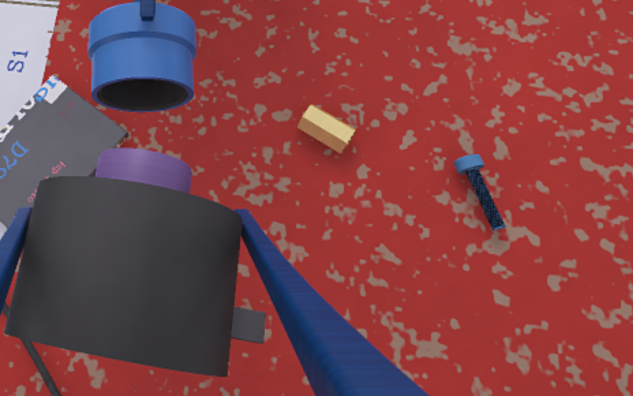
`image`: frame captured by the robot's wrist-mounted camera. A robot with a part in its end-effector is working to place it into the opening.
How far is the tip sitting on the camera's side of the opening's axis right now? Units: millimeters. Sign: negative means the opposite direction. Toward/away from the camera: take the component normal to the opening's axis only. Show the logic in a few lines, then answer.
Tip at (145, 162), opening at (142, 96)
Gap along the axis ≈ 27.2 mm
Pushed straight in, it lands at (144, 75)
Its miss has a component of 20.4 px toward the camera
Scale that way ≈ 1.12 px/mm
Offset = 20.4 / 1.12 = 18.2 mm
So: 18.2
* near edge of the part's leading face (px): (145, 150)
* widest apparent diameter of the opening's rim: 85 px
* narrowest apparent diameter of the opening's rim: 29 px
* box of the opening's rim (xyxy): [100, 80, 185, 109]
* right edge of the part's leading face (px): (190, 169)
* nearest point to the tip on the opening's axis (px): (143, 176)
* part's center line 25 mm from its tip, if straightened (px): (146, 251)
